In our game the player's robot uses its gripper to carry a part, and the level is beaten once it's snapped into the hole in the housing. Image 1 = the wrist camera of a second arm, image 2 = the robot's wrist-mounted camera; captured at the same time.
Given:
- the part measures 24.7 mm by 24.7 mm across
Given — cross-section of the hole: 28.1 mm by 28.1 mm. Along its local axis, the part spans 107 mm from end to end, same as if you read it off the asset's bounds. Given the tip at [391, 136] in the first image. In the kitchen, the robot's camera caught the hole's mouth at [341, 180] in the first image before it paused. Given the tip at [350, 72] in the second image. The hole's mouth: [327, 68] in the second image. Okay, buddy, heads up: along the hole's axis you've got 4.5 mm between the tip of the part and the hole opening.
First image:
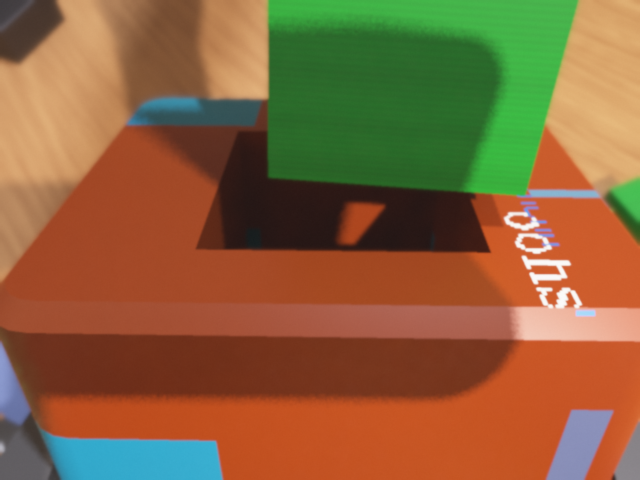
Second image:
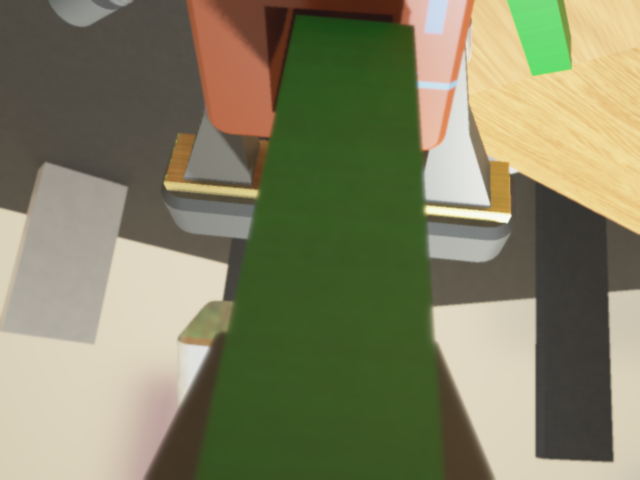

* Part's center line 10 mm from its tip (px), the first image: [402, 47]
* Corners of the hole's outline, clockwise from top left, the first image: [238, 130], [445, 132], [491, 252], [195, 249]
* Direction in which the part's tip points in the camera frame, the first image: [-0.05, 0.84, 0.54]
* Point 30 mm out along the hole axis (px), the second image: [309, 152]
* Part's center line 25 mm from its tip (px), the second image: [344, 142]
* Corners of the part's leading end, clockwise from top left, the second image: [296, 15], [414, 25], [397, 121], [294, 113]
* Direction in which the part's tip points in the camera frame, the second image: [0.07, -0.74, 0.66]
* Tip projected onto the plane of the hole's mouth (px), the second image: [352, 61]
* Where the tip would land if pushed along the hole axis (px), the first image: [388, 172]
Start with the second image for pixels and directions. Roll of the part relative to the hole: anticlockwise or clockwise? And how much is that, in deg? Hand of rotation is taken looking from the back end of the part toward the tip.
2 degrees clockwise
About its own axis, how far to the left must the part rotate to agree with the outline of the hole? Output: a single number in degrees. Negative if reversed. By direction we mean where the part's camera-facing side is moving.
2
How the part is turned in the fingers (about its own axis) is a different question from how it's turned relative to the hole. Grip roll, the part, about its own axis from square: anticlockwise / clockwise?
Clockwise
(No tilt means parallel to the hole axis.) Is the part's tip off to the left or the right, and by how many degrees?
The left, 3°
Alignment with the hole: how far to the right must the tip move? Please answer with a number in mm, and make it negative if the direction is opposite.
-5.2
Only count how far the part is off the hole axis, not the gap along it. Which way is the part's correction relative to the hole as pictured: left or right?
Left
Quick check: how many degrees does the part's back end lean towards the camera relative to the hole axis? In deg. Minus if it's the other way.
1
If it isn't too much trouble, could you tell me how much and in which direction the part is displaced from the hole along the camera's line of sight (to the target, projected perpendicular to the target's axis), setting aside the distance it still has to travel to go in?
3.0 mm toward the camera
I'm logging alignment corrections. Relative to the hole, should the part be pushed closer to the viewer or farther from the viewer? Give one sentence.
It should be pushed farther from the viewer.
